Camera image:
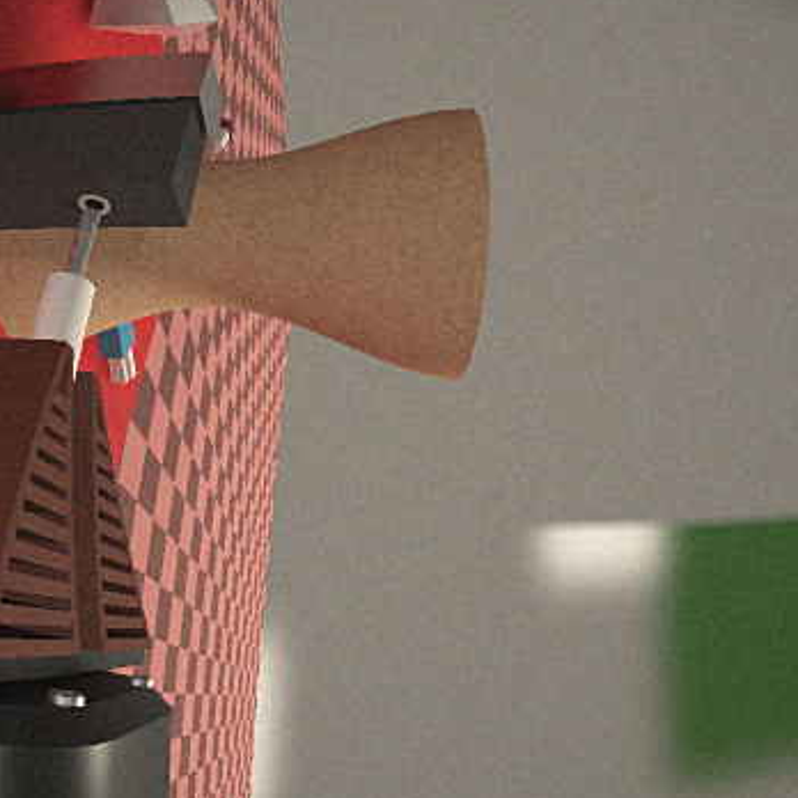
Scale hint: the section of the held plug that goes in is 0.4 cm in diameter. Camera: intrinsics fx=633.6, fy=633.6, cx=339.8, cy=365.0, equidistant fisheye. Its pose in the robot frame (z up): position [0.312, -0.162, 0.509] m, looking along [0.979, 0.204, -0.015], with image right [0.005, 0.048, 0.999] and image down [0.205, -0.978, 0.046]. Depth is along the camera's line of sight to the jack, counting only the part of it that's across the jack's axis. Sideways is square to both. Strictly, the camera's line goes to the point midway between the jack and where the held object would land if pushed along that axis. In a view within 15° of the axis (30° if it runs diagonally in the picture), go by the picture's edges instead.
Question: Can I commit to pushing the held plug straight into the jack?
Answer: Yes. It's lined up and straight, so push it straight in.

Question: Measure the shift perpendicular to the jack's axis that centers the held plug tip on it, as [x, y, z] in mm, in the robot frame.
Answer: [0.1, 0.0, 0.1]

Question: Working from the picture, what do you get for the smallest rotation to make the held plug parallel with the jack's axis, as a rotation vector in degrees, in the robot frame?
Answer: [0, 0, 0]
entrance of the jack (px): [94, 204]
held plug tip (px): [91, 211]
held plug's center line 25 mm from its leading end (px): [62, 317]
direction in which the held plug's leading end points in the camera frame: [0.05, -0.92, 0.39]
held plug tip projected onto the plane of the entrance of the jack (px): [94, 204]
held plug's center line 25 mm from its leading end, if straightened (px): [62, 316]
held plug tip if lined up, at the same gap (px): [92, 211]
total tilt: 0°
